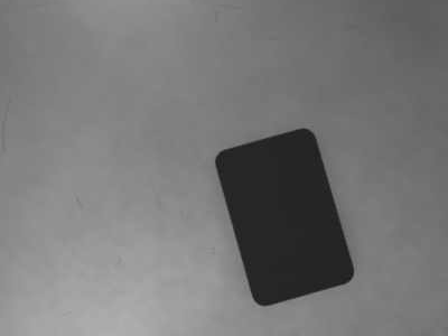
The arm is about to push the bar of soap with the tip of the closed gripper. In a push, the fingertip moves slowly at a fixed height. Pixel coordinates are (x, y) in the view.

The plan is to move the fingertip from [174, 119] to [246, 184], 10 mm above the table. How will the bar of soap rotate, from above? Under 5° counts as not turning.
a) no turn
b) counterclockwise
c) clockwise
a
